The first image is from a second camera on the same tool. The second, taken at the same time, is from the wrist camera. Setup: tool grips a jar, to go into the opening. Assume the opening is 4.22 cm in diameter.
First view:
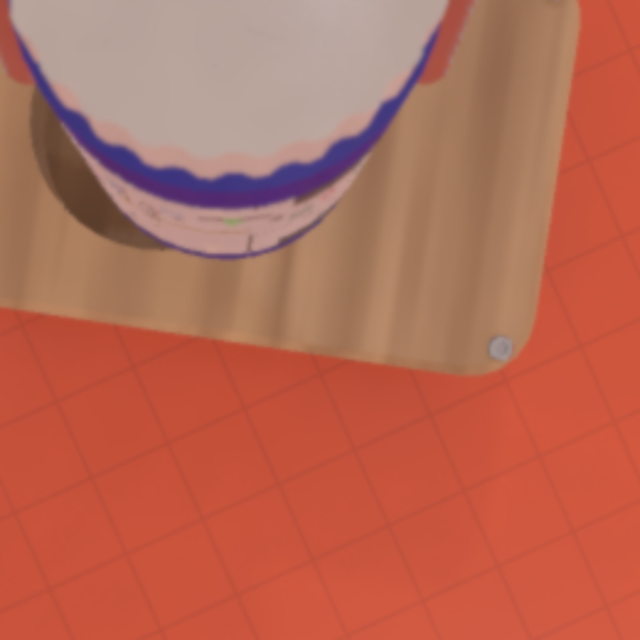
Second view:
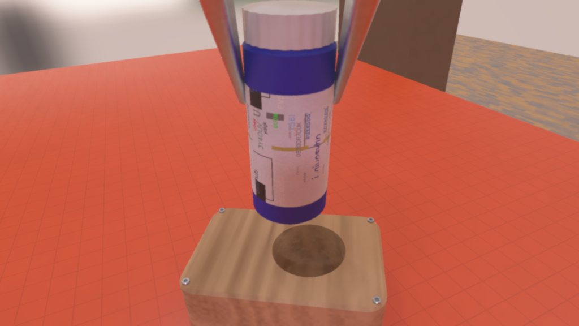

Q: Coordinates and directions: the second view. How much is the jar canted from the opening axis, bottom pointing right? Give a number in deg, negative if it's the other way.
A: -2

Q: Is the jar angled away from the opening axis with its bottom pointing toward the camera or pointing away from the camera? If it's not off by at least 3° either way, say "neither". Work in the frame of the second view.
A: neither

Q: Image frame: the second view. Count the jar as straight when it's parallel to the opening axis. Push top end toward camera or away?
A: away

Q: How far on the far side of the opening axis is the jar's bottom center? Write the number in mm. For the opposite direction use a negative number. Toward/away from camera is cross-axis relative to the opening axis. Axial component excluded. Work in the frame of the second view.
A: +4

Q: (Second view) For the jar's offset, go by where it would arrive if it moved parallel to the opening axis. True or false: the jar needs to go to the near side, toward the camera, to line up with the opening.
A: True
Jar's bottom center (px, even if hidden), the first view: [226, 124]
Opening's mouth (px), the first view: [159, 121]
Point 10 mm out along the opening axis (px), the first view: [158, 113]
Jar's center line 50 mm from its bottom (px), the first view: [226, 52]
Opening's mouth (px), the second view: [308, 248]
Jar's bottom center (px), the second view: [289, 202]
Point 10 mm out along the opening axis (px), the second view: [308, 235]
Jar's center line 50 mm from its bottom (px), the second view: [289, 118]
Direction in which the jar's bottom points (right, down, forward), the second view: [0.00, 0.85, 0.53]
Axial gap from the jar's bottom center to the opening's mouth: 30 mm
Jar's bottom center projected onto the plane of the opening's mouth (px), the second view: [291, 243]
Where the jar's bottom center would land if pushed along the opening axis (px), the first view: [219, 147]

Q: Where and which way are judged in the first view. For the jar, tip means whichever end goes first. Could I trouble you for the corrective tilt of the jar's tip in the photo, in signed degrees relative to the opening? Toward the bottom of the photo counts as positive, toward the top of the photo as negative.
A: -2°

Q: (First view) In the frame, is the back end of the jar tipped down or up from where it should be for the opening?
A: up
